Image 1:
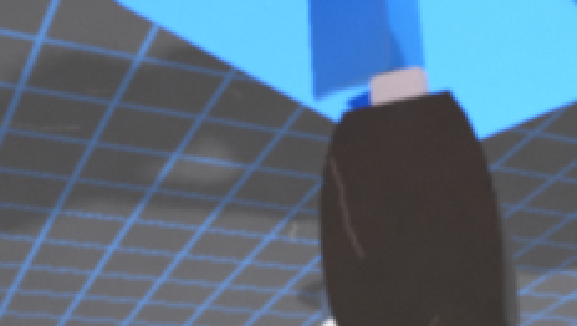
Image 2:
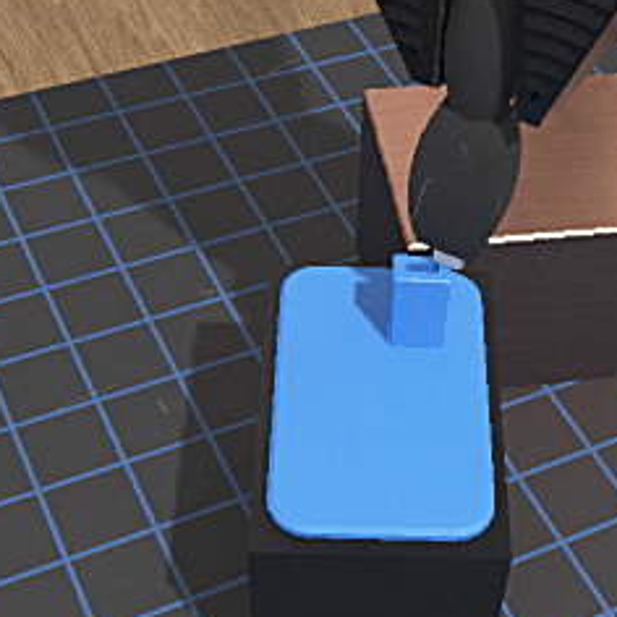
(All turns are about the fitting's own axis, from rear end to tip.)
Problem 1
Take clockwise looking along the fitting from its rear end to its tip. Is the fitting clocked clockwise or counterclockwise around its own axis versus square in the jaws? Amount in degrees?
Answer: Counterclockwise, 9.8°
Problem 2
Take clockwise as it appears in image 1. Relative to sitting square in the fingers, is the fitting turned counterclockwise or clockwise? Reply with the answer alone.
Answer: Counterclockwise
